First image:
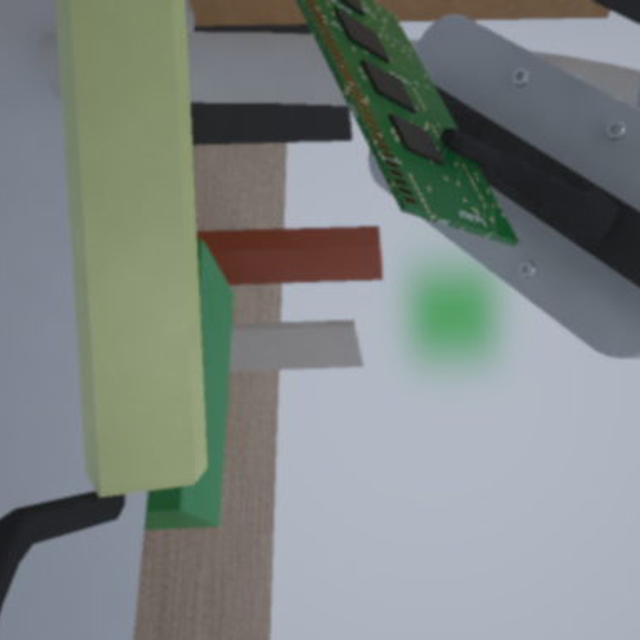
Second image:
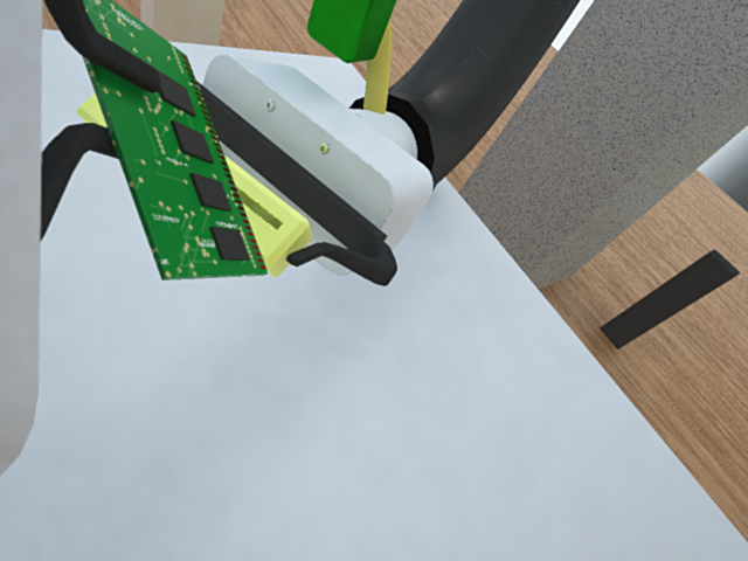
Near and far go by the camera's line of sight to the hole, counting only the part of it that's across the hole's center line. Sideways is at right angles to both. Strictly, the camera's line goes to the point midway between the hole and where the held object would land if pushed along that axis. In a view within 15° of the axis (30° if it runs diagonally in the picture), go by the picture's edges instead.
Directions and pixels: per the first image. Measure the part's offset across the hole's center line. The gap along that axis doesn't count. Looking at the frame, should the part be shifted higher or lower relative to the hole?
Lower
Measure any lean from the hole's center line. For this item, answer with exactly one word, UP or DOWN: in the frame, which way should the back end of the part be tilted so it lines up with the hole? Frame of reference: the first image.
UP
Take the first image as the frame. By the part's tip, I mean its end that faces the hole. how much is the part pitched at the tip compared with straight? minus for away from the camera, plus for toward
+20°
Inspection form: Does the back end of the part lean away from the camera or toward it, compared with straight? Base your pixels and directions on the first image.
The back end leans 20° away from the camera.
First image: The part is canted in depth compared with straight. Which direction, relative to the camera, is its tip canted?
Toward the camera
